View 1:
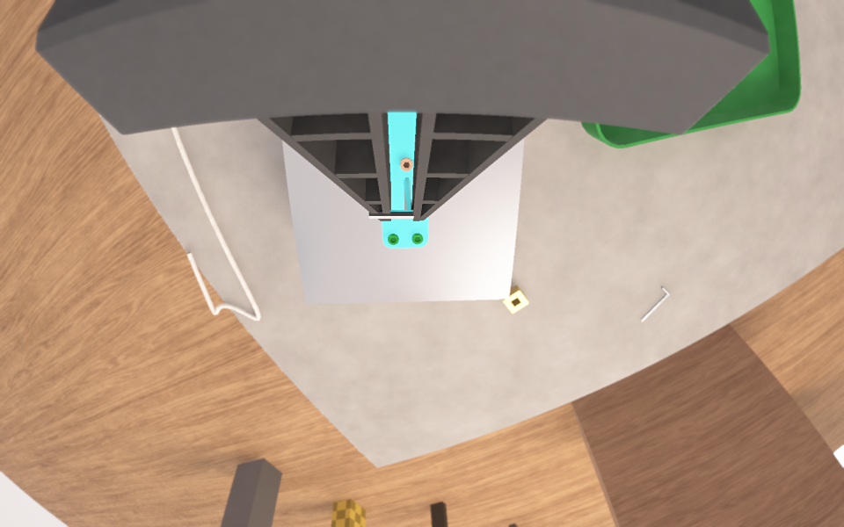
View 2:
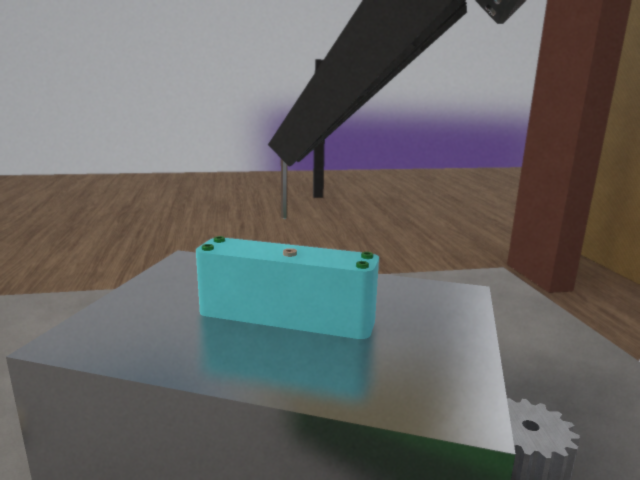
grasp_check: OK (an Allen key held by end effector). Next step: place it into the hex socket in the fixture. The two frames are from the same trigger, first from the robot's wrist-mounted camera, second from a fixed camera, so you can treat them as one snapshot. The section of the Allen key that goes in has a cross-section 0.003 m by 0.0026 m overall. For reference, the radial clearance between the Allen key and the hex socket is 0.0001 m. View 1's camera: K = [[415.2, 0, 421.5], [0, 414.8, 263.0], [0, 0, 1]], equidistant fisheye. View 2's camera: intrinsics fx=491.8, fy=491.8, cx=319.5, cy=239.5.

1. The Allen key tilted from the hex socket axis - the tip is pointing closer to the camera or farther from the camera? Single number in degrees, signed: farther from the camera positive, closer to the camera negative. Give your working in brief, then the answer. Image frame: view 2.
If it were straight, the Allen key would be seen about 74° from end-on
It's seen about 74° from end-on
Its back end leans 74 - 74 = 0°
Answer: 0

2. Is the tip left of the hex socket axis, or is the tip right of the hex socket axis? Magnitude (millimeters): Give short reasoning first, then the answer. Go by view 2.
Tip at (284, 217), hex socket at (290, 250)
Gap along the axis ≈ 15.8 mm
Pushed straight in, it lands at (284, 249)
Its miss has a component of 5.5 px left
Scale that way ≈ 2.14 px/mm
Offset = 5.5 / 2.14 = 2.6 mm
Answer: Left, 2.6 mm

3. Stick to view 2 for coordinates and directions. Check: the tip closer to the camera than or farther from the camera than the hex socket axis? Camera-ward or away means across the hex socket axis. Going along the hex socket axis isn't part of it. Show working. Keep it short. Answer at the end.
View 2: tip at (284, 217), hex socket at (290, 250)
View 1: tip at (407, 180), hex socket at (406, 165)
Let g be the gap along the axis, d the offset away from view 2's camera, and s the offset to the right in view 2
s ≈ -2.6 mm
In view 2 it looks 15.1 mm out along the axis: 0.94 g + 0.34 d = 15.1
In view 1 it looks 0.0 mm across the axis (right is positive): -0.95 d - 0.3 s = 0.0
Solving: g = 15.8 mm, d = 0.8 mm
Answer: Farther

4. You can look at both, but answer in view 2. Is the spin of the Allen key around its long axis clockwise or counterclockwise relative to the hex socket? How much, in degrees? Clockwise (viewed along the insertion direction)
Hard to tell from this view: probably between 10 degrees clockwise and 27 degrees counterclockwise. I'd look again from closer, or from another side.
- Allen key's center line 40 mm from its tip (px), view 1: (409, 214)
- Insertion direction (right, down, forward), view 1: [-0.04, -0.48, 0.87]
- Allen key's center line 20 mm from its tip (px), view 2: (284, 174)
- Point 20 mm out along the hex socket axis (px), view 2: (290, 209)
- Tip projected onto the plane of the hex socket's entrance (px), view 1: (406, 170)
